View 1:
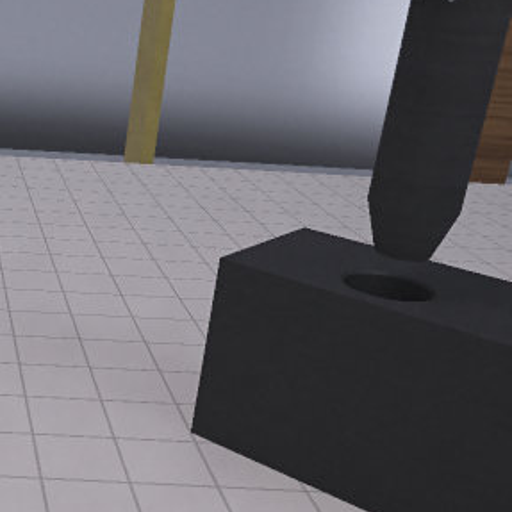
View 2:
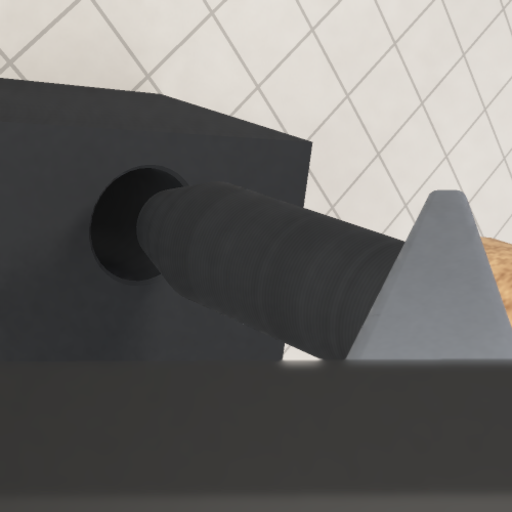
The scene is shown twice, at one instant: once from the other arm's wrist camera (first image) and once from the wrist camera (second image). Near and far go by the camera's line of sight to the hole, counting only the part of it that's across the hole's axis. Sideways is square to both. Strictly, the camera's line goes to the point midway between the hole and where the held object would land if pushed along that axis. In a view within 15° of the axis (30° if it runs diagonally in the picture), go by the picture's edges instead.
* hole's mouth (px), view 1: [387, 285]
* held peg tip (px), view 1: [401, 252]
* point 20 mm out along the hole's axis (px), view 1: [405, 207]
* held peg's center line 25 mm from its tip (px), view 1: [425, 151]
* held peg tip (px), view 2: [169, 225]
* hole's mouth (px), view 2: [146, 226]
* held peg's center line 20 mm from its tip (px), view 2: [243, 254]
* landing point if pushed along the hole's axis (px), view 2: [135, 211]
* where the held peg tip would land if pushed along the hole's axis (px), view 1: [393, 290]
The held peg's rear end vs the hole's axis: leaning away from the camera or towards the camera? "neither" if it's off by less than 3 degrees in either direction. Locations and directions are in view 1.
neither
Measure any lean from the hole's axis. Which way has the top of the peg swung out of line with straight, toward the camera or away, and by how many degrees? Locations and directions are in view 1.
Toward the camera, 2°
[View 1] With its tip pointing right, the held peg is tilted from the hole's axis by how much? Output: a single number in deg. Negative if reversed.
0
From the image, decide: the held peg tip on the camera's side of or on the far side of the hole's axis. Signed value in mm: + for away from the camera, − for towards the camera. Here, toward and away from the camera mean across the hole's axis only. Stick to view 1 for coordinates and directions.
-3.4
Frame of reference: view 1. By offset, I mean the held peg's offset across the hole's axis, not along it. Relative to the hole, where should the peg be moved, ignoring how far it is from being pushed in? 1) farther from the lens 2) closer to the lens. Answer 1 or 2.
1
